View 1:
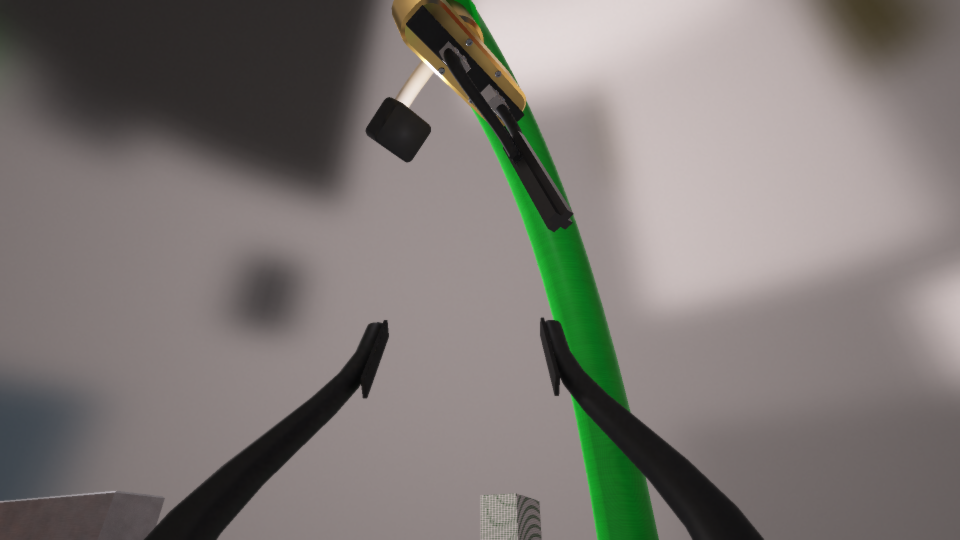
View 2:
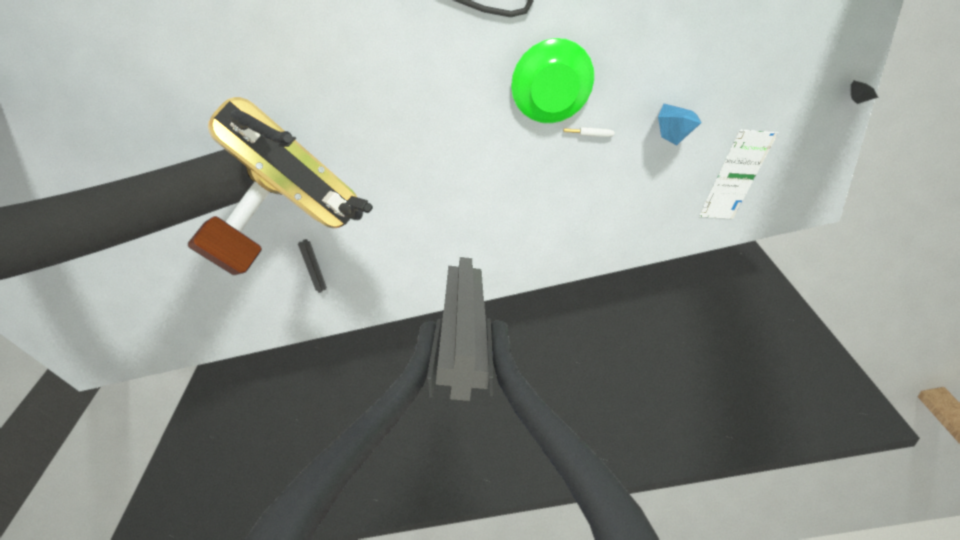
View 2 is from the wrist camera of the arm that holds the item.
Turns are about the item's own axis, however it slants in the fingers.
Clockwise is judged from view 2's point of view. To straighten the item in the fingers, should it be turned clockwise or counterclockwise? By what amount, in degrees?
8° counterclockwise
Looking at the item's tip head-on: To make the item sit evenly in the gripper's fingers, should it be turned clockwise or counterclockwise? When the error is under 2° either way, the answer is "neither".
Clockwise
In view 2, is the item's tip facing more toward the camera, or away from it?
Away
